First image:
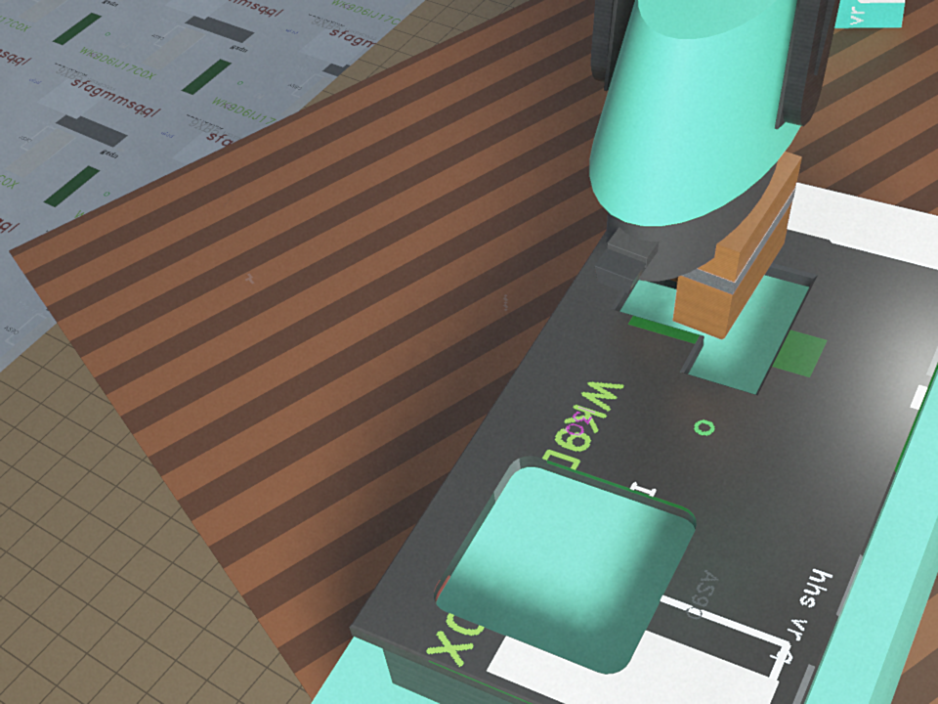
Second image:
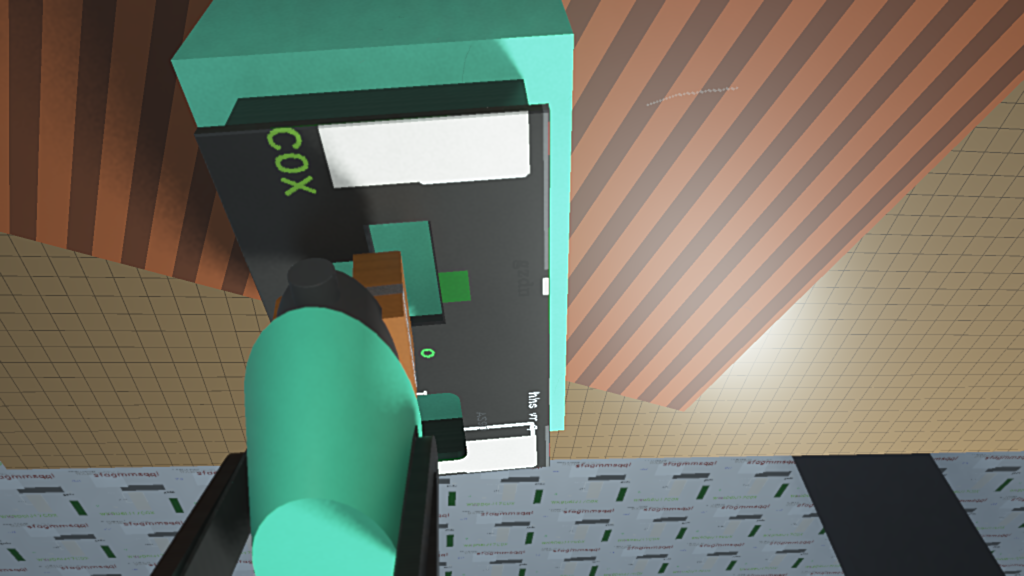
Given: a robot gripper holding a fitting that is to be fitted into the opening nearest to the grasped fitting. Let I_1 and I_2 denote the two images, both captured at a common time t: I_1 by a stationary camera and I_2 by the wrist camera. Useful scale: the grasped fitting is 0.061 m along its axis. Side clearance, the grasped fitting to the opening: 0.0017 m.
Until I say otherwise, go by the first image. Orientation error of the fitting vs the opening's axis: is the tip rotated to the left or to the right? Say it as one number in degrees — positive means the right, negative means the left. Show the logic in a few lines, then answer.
Tip at (683, 268)
50 mm back along its center line: (716, 31)
If it were straight, that would be at (685, 31)
The difference has a component of 31.0 px to the right
At about 6.68 px/mm, that's 31.0 / 6.68 = 4.6 mm
Its rear end leans asin(4.6 / 50) = 5° that way, so its tip points to the left
=> -5

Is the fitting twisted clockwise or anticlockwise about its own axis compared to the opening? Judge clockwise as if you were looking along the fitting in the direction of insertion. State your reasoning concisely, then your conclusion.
Across its tip, its midline runs from (619, 244) to (750, 293)
Matched to the opening, that would run from (617, 246) to (751, 291)
So it's rolled about 2° clockwise
=> Clockwise

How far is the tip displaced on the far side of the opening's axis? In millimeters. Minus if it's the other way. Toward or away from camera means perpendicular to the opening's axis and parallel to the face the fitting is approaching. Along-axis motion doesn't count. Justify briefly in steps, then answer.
The first image: tip at (683, 268), opening at (704, 309)
The second image: tip at (344, 303), opening at (369, 281)
Let g be the gap along the axis, d the offset away from the first image's camera, and s the offset to the right in the first image
s ≈ -3.8 mm
In the first image it looks 7.2 mm out along the axis: 0.7 g + 0.71 d + 0.01 s = 7.2
In the second image it looks 5.4 mm out along the axis: 0.67 g - 0.59 d - 0.44 s = 5.4
Solving: g = 7.8 mm, d = 2.5 mm
=> 2.5

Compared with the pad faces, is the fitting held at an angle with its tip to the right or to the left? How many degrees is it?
Left, 5°
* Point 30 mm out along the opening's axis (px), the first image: (707, 181)
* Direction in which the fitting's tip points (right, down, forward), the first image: [0.01, 0.68, 0.74]
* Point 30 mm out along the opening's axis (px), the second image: (356, 384)
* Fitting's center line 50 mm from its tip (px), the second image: (334, 507)
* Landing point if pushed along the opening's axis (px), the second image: (348, 279)
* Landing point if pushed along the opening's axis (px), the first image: (683, 299)
